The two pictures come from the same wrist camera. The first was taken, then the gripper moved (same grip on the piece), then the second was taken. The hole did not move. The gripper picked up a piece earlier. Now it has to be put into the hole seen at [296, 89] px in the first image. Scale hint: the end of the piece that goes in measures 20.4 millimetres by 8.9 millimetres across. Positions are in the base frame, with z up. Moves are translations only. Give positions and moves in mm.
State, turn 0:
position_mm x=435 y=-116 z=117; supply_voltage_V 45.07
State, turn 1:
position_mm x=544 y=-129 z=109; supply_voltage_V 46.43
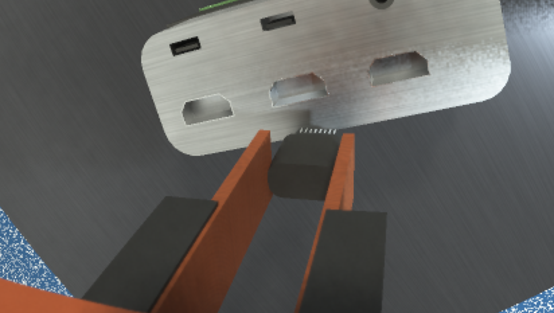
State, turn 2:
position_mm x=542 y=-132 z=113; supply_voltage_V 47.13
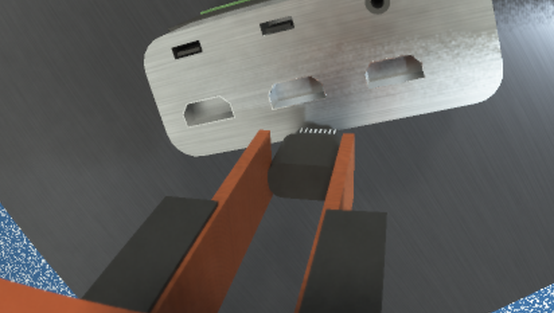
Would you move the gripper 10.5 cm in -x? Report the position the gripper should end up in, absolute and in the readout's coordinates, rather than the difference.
x=437 y=-132 z=113
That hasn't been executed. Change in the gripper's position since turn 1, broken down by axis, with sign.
x=-2 y=-3 z=4
